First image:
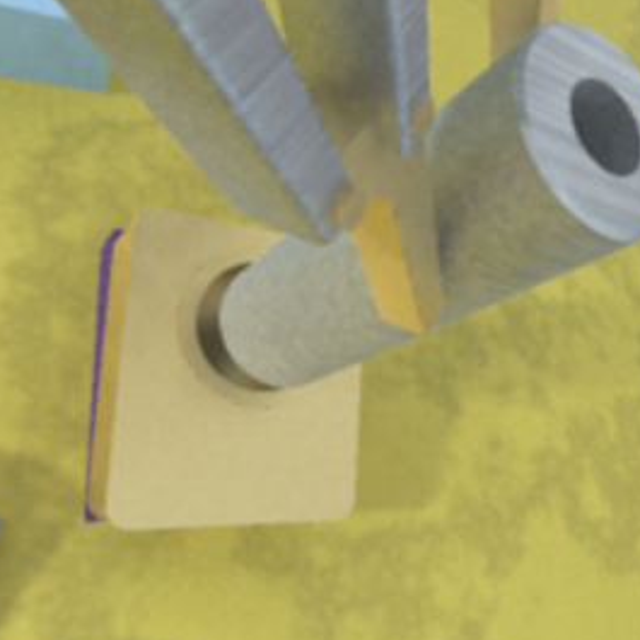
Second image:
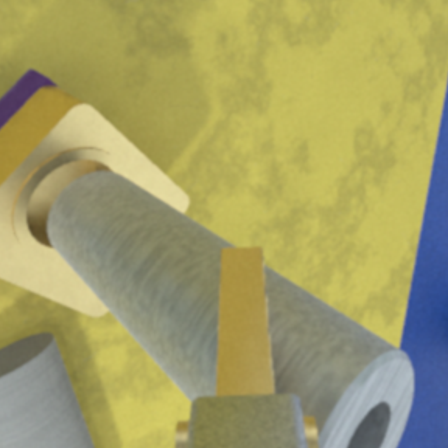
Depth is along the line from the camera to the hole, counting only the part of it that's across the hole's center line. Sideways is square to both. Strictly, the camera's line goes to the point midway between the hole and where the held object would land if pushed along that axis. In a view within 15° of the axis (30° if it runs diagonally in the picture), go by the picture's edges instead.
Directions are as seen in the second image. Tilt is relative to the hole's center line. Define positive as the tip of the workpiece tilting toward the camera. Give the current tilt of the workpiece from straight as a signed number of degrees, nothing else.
-7

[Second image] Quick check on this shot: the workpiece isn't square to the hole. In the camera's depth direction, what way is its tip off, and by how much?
Away from the camera, 7°

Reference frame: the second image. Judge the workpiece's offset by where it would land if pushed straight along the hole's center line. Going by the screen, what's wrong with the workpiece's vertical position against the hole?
It's high

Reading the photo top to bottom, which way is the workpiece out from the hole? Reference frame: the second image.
Toward the top

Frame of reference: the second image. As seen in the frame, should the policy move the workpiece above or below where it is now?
Below
